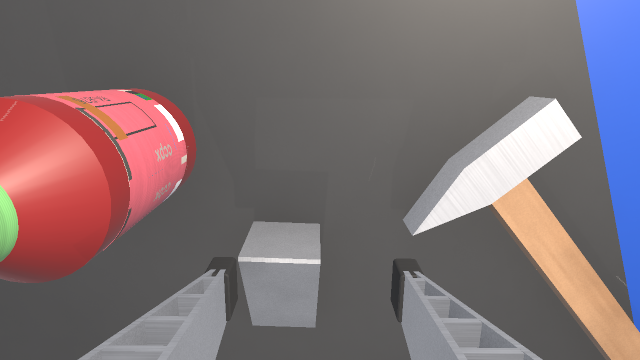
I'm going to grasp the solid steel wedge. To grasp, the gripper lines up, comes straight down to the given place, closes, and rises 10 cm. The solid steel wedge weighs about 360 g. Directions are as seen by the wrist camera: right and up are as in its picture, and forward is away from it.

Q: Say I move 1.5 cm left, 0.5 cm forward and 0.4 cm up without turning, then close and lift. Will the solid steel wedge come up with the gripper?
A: Yes

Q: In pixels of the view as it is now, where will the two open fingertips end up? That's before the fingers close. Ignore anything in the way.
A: [203, 266] and [353, 267]

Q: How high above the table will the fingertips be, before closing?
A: 3.6 cm
